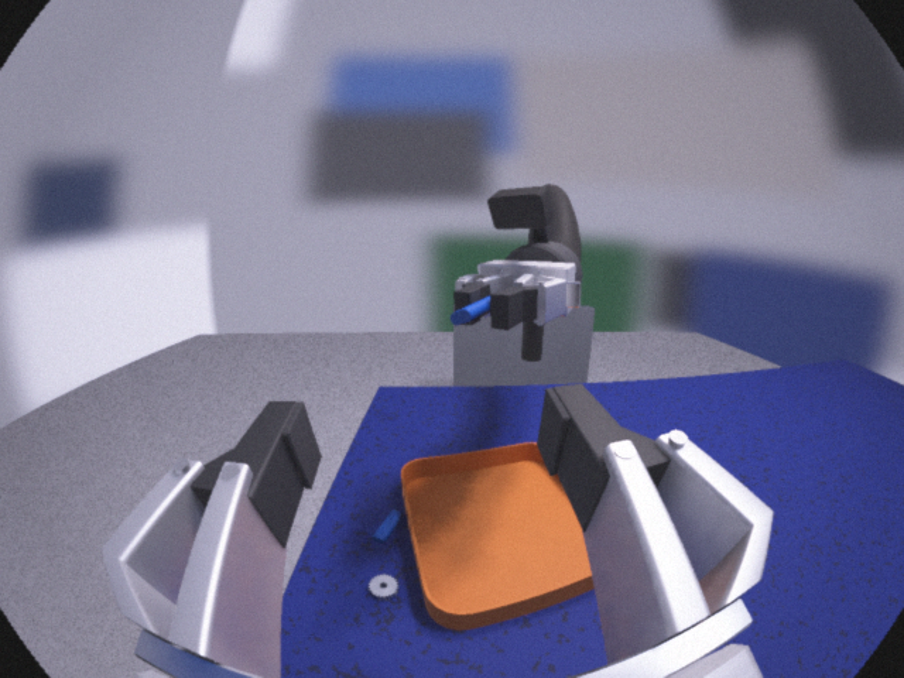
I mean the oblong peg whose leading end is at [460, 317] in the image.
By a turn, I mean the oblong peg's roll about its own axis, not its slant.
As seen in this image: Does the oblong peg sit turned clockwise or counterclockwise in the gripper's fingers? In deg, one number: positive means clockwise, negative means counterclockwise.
-24
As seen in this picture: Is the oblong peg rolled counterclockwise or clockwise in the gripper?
Counterclockwise
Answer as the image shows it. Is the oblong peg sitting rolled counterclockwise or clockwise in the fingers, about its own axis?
Counterclockwise
